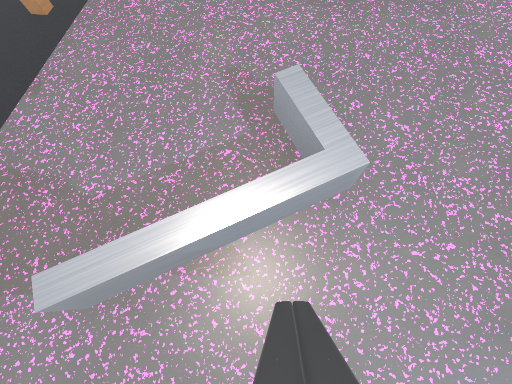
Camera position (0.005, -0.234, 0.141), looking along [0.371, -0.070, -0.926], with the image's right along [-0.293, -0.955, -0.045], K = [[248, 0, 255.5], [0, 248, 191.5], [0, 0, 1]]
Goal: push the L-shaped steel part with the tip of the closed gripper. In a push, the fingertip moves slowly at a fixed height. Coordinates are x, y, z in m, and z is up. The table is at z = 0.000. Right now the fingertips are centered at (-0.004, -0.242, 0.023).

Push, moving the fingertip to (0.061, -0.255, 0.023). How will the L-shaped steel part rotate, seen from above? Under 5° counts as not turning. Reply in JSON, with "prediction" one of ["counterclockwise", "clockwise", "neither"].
{"prediction": "counterclockwise"}
